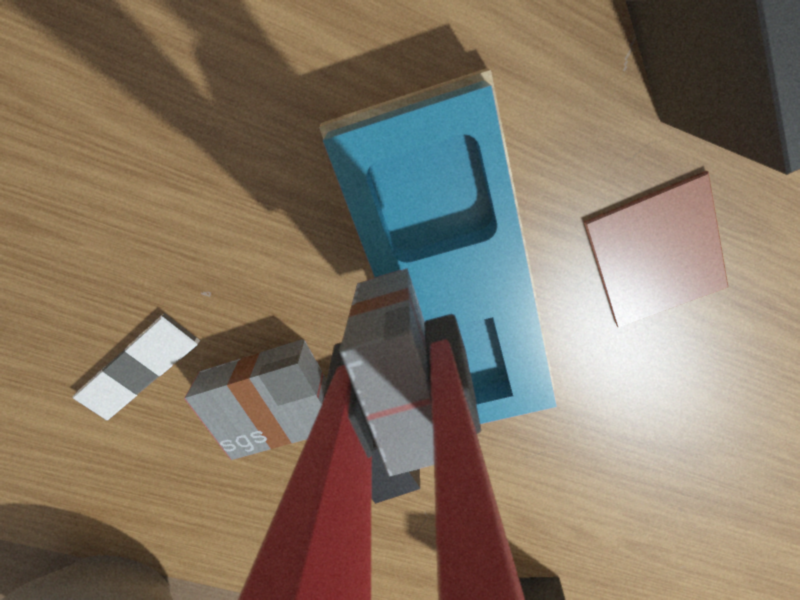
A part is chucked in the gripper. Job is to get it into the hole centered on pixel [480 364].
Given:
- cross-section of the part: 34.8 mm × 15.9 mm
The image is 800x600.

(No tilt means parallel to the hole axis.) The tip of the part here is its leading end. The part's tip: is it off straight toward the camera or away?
Away, by 9.7°.
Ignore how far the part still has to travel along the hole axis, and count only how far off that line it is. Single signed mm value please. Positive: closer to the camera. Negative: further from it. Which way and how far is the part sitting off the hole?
26
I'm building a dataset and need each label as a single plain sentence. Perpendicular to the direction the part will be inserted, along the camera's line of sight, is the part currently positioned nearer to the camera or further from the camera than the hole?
It is positioned nearer to the camera.
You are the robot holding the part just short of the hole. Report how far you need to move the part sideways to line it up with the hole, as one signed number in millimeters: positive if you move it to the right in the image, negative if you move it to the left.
+25 mm
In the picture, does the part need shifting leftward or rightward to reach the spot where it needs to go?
It needs shifting rightward.
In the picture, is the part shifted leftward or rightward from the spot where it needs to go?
It's shifted leftward.
